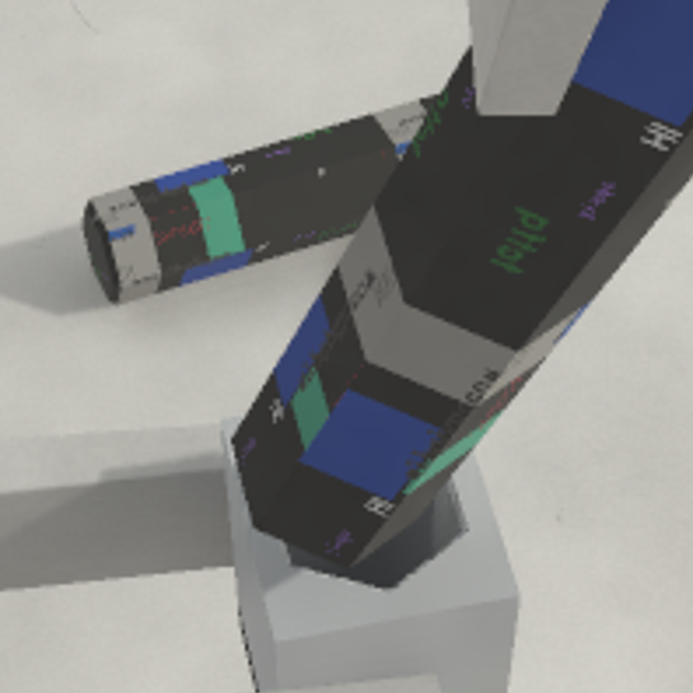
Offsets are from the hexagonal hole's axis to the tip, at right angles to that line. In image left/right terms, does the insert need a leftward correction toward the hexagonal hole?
No
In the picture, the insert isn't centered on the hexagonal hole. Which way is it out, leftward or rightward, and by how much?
Leftward, 4.5 mm
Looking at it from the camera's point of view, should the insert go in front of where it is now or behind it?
behind
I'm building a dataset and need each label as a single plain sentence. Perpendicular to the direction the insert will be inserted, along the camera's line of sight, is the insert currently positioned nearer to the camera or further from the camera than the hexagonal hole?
It is positioned nearer to the camera.
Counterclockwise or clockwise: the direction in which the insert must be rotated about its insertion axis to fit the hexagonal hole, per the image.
clockwise
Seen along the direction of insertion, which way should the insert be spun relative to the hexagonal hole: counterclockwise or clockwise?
It should be spun clockwise.
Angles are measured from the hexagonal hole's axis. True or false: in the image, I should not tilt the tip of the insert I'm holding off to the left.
True
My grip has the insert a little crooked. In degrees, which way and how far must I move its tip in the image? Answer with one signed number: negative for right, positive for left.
-20°
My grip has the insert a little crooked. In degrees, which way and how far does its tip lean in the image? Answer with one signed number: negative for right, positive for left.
20°
